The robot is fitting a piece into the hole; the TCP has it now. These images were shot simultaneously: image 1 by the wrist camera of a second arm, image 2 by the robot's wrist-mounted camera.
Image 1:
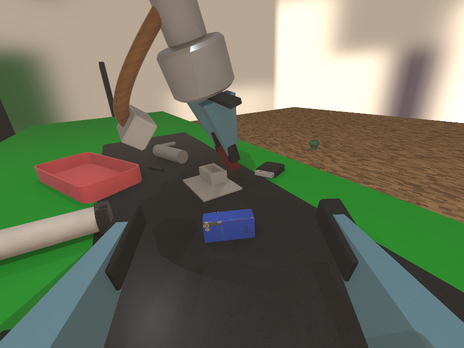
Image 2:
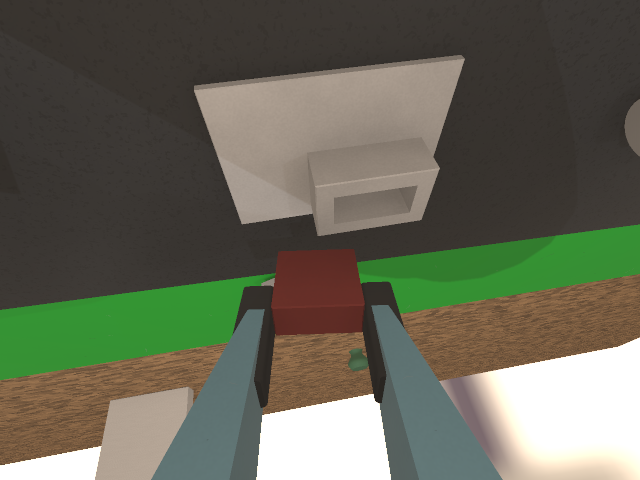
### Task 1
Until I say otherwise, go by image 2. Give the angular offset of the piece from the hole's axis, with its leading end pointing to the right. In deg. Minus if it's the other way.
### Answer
3
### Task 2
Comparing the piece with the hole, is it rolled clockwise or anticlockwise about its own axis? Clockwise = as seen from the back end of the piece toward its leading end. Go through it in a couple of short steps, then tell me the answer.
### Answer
Across its leading end, its midline runs from (281, 264) to (352, 261)
Matched to the hole, that would run from (281, 265) to (352, 260)
So it's rolled about 2° clockwise
Final answer: Clockwise
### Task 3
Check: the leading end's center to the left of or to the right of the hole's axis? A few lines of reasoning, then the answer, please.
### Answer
Leading end at (316, 263), hole at (374, 205)
Gap along the axis ≈ 7.5 mm
Pushed straight in, it lands at (313, 247)
Its miss has a component of 69.3 px to the left
Scale that way ≈ 2.67 px/mm
Offset = 69.3 / 2.67 = 26.0 mm
Final answer: Left
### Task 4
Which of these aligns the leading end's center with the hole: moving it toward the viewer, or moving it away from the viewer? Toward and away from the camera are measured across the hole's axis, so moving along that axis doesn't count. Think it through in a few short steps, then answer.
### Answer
Image 2: leading end at (316, 263), hole at (374, 205)
Image 1: leading end at (230, 165), hole at (212, 168)
Let g be the gap along the axis, d the offset away from image 2's camera, and s the offset to the right in image 2
s ≈ -26.0 mm
In image 2 it looks 12.7 mm out along the axis: 0.78 g + 0.62 d + 0.09 s = 12.7
In image 1 it looks 27.2 mm across the axis (right is positive): 0.82 d - 0.58 s = 27.2
Solving: g = 7.5 mm, d = 14.8 mm
Final answer: Toward
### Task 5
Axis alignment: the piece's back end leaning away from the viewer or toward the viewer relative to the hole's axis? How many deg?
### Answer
Toward, 20°
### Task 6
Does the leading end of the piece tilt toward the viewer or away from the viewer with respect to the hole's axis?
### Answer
Away
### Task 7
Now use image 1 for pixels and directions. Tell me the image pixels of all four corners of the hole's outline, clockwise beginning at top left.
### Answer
(203, 166), (212, 164), (220, 170), (212, 172)
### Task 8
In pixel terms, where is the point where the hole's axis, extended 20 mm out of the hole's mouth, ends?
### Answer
(211, 155)
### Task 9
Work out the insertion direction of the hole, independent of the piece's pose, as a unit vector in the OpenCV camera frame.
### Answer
[0.06, 0.92, 0.38]
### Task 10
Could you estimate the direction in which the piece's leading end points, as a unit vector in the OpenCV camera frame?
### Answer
[0.27, 0.75, 0.61]
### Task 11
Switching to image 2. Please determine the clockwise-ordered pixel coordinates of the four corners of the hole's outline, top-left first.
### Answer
(334, 197), (417, 185), (409, 212), (333, 224)
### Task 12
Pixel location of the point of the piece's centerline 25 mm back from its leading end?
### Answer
(318, 312)
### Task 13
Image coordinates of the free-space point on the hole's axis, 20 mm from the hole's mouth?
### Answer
(391, 251)
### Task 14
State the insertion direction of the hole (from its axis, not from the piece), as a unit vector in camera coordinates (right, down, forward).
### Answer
[-0.17, -0.79, 0.59]
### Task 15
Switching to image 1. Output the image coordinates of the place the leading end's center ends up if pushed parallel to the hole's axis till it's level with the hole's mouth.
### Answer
(231, 169)
